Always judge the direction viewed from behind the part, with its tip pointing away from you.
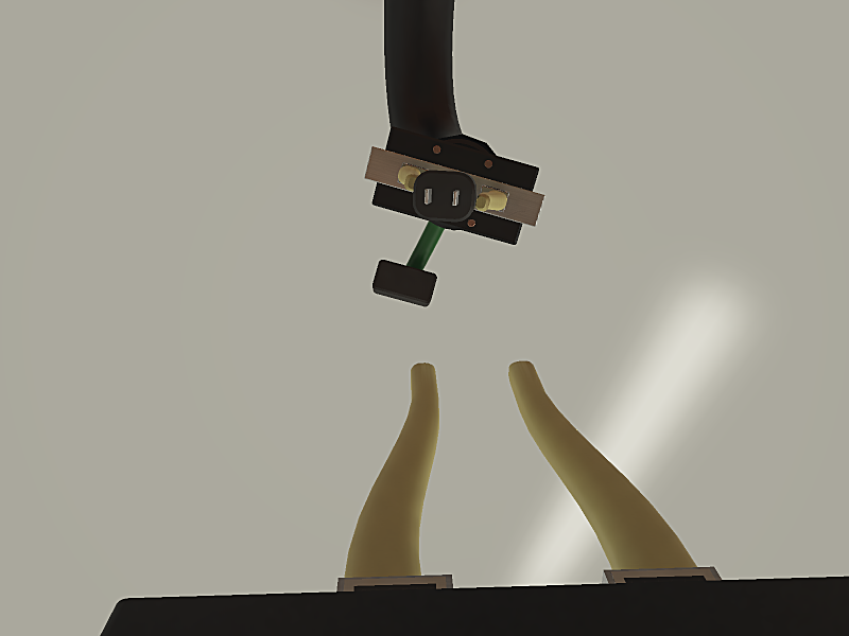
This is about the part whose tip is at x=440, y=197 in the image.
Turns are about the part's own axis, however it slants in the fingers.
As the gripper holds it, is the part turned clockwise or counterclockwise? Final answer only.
clockwise
